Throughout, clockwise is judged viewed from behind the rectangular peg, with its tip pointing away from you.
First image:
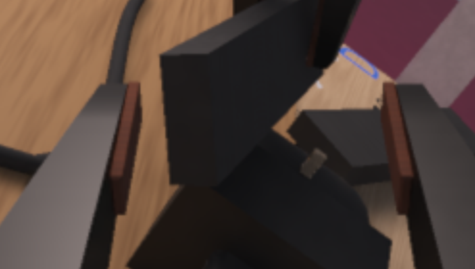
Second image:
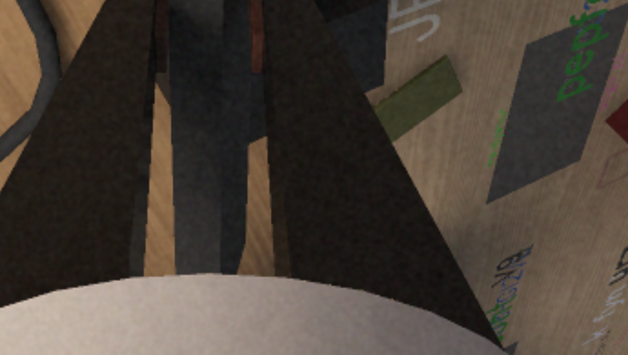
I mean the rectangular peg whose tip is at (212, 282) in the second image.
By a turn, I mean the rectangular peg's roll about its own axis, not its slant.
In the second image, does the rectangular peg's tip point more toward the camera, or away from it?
Away

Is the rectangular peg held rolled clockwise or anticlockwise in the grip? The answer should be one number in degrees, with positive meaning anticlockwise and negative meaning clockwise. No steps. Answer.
-15

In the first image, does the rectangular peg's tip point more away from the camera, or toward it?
Toward
